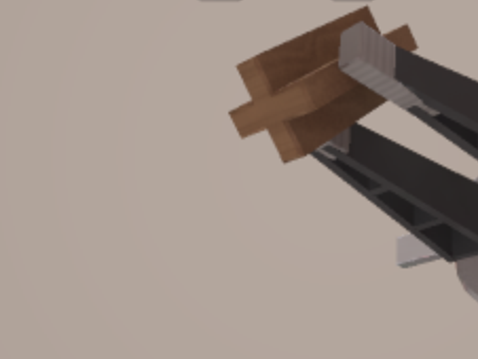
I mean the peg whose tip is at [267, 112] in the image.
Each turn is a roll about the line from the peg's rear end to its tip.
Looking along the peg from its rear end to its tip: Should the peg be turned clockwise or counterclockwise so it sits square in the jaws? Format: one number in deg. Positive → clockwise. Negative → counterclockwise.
4
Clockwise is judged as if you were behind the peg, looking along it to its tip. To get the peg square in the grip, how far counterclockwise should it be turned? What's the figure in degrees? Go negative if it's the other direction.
-4
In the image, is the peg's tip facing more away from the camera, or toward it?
toward
